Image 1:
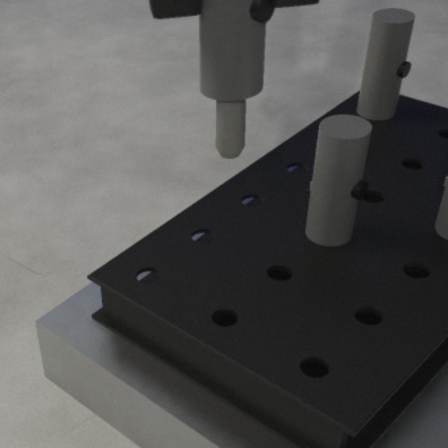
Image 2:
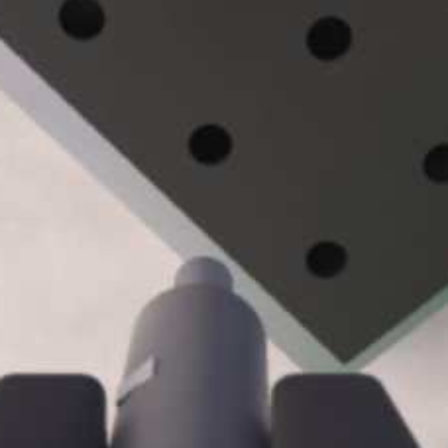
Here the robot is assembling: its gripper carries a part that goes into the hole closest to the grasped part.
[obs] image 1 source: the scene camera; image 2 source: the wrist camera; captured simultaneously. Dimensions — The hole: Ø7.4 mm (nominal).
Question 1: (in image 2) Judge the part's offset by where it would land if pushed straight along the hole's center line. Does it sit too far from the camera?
No.
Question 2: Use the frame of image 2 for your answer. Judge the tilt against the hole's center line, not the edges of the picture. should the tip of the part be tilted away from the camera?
no
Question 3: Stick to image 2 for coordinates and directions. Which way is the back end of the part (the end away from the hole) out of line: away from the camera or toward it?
Toward it
